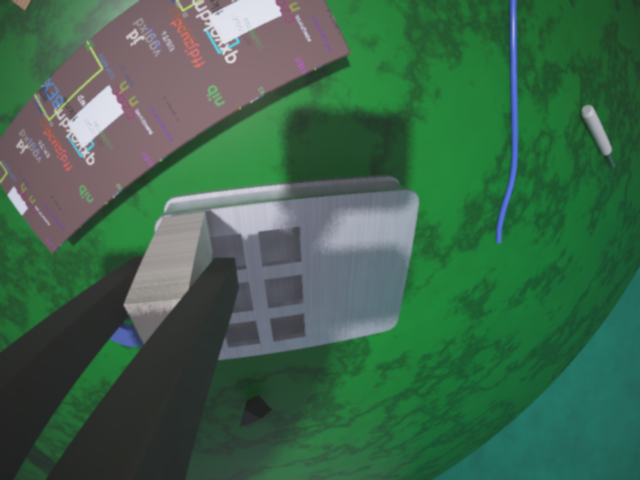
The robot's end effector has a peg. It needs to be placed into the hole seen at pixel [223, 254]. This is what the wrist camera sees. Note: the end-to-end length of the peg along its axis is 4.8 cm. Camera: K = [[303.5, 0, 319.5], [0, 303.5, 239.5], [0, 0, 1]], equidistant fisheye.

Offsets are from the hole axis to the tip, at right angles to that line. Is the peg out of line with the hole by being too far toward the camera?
Yes
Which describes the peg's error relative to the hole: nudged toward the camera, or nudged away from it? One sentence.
It's nudged toward the camera.
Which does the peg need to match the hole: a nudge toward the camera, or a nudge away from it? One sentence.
It needs a nudge away from the camera.
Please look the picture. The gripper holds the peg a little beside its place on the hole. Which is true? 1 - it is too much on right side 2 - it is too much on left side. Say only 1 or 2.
2
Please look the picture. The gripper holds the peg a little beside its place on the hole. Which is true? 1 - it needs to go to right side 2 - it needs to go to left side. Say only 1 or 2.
1
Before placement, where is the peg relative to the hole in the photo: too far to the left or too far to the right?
It's too far to the left.
